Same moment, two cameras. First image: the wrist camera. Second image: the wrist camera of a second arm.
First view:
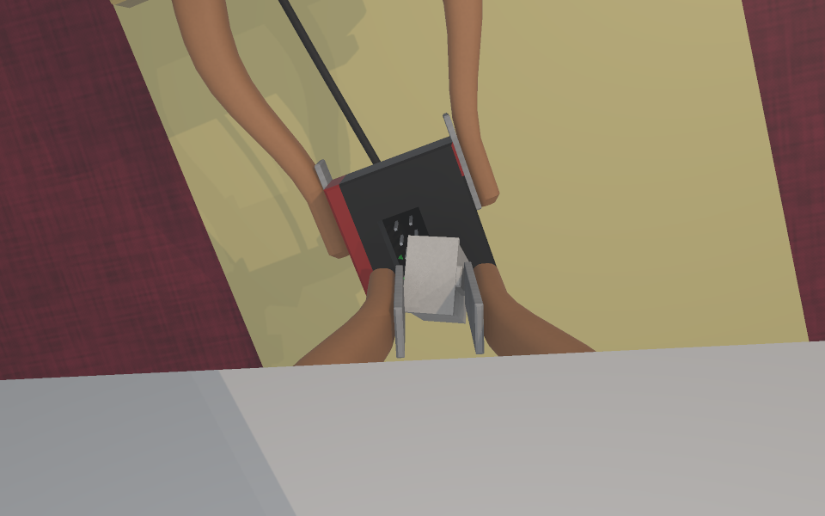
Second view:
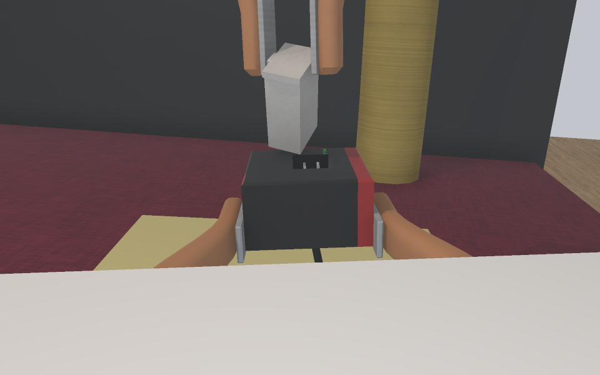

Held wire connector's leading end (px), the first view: (446, 292)
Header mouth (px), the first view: (408, 242)
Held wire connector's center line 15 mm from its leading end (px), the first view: (438, 283)
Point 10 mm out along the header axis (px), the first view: (407, 252)
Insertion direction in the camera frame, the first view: [0.01, -0.25, 0.97]
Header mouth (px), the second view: (311, 161)
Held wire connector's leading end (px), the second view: (293, 136)
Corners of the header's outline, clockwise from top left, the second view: (292, 155), (328, 154), (332, 167), (292, 169)
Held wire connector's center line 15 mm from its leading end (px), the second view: (292, 98)
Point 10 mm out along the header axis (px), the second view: (310, 128)
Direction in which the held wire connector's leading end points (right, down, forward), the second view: [0.01, 0.71, 0.70]
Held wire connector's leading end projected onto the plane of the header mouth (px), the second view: (293, 150)
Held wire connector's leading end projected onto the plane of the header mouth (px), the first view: (446, 287)
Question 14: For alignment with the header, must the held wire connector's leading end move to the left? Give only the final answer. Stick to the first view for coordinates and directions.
Yes
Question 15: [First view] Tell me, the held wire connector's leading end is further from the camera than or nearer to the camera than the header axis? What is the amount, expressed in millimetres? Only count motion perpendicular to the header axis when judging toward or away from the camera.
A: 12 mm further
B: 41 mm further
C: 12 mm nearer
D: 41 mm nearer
A
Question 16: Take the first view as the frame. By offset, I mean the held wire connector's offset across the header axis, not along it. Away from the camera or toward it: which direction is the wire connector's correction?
Toward the camera.
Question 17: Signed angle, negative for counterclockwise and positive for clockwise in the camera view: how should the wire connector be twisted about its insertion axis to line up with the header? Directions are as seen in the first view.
-23°
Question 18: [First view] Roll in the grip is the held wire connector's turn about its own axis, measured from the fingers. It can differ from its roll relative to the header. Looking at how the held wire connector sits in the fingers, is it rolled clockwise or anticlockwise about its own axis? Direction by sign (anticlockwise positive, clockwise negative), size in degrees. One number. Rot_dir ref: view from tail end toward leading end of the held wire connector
-8
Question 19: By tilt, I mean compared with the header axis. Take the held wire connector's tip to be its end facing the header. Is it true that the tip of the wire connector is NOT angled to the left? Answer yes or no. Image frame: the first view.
yes
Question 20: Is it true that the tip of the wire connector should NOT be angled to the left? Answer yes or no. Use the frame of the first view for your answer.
no
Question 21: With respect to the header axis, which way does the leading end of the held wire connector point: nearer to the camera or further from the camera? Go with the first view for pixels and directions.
Further
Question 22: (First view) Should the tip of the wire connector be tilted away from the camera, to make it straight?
No
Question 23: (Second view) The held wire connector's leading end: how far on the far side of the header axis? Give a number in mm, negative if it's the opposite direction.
15
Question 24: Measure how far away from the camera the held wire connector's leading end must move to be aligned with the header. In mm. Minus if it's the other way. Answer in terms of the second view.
-15
